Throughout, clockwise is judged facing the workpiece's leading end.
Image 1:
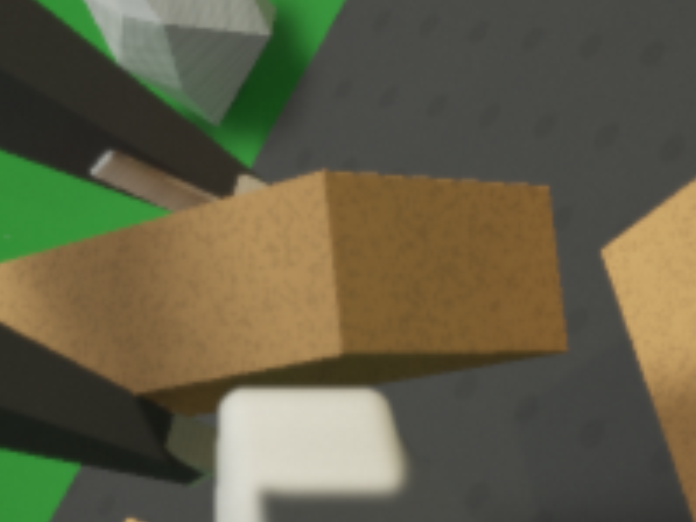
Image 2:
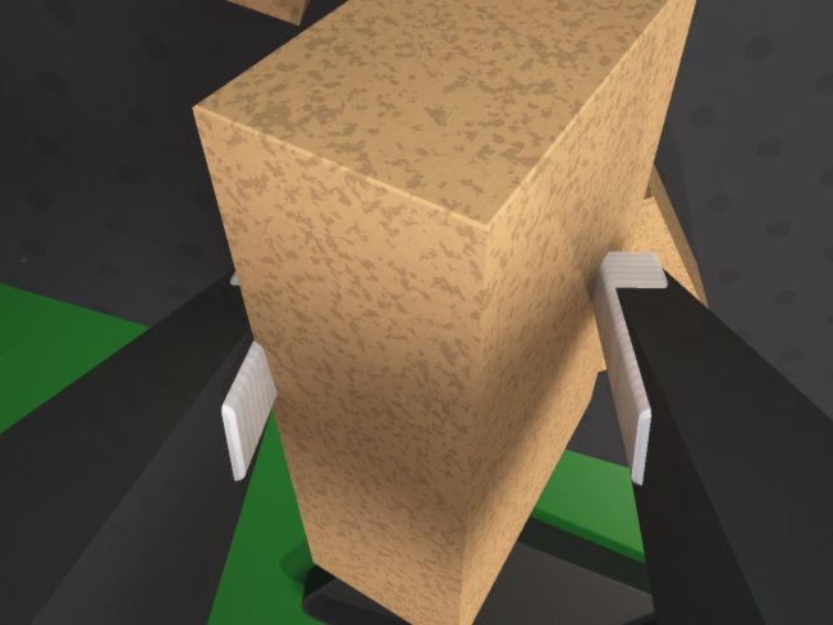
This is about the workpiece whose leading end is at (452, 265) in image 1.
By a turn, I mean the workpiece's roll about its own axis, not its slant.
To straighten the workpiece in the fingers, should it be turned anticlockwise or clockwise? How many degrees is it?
clockwise, 28 degrees

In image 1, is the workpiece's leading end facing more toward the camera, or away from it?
toward

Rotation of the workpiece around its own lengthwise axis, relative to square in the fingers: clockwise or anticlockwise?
anticlockwise
